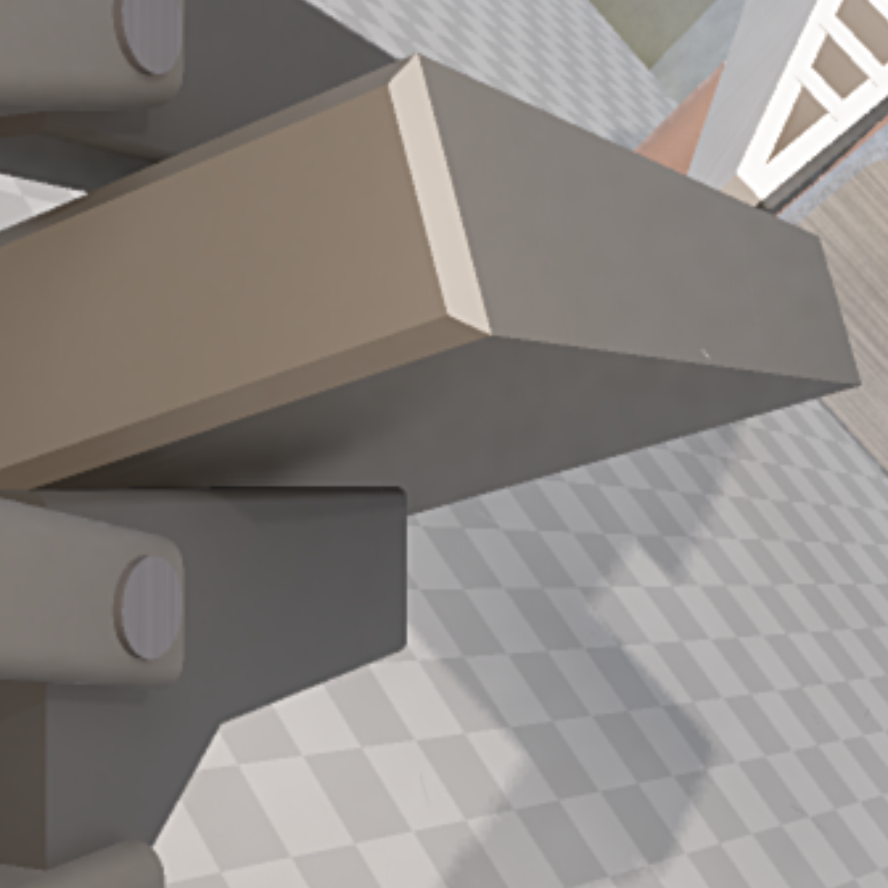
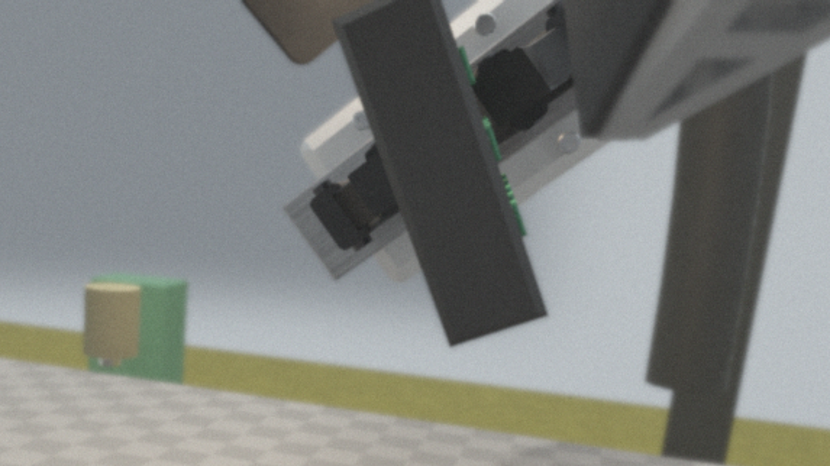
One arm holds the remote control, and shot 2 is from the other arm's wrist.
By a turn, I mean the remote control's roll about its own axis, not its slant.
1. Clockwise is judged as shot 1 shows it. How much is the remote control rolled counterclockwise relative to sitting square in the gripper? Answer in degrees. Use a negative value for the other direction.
15

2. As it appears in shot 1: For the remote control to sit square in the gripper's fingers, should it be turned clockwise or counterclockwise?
clockwise

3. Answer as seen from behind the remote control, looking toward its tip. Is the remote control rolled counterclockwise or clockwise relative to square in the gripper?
counterclockwise
